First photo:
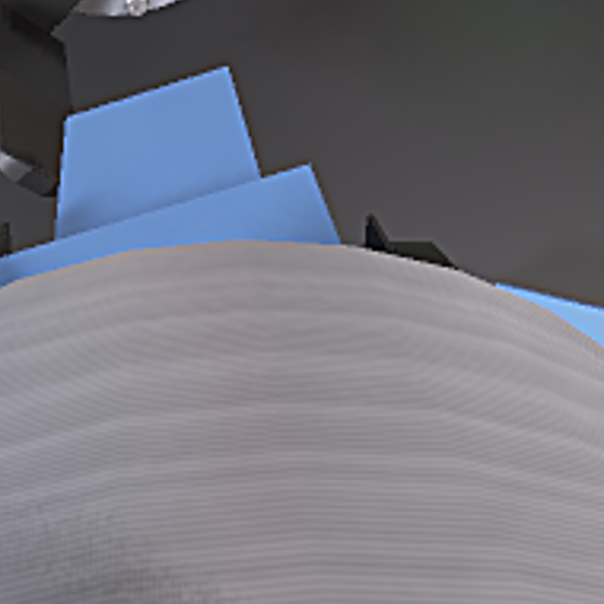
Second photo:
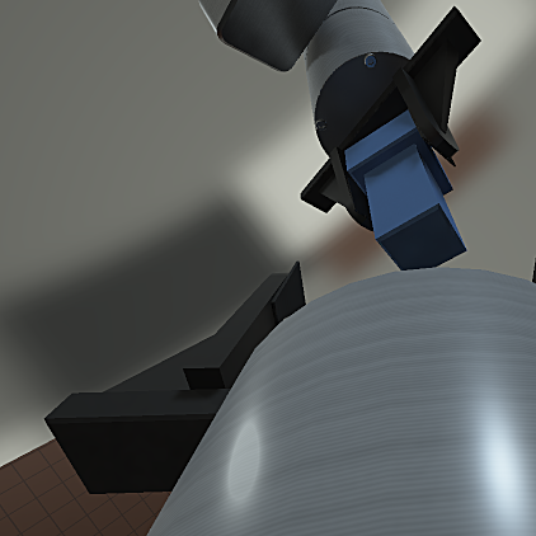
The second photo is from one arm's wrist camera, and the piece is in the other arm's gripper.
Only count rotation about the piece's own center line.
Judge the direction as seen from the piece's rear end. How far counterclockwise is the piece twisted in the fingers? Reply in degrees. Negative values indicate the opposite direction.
+17
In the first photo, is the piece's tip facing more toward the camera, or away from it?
away
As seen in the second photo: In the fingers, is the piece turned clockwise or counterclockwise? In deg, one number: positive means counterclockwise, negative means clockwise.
-17
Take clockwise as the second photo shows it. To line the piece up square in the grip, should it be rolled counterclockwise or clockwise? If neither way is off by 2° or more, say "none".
counterclockwise
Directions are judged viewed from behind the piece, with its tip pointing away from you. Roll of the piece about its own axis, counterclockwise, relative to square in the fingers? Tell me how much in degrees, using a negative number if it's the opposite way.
+17
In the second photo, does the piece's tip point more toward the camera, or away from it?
toward
